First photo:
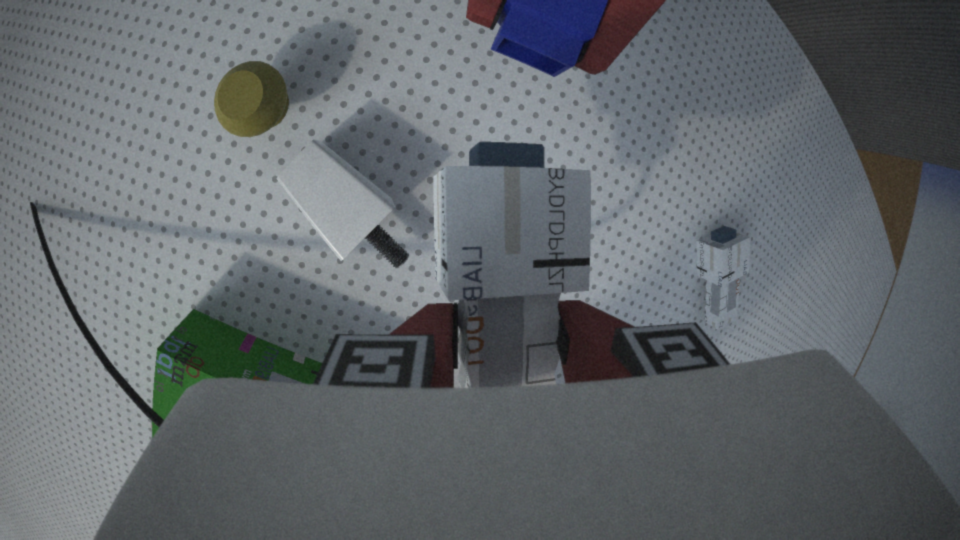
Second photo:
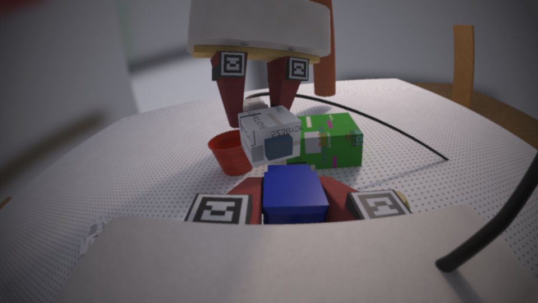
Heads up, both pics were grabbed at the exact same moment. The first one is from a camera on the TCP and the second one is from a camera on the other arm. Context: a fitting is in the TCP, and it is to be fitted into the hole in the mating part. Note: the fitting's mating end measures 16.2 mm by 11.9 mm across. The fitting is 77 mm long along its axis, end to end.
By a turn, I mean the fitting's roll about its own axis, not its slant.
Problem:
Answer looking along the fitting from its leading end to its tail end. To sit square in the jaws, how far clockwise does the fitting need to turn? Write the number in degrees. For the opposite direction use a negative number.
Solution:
10.4
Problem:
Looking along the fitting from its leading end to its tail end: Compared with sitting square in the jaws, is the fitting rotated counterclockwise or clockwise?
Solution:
counterclockwise
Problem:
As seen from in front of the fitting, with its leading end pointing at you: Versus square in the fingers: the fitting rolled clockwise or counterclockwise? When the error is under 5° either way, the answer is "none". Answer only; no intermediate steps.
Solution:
counterclockwise
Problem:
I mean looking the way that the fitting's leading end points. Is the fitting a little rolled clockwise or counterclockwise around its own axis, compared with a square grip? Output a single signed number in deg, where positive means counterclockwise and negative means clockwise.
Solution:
-10.4
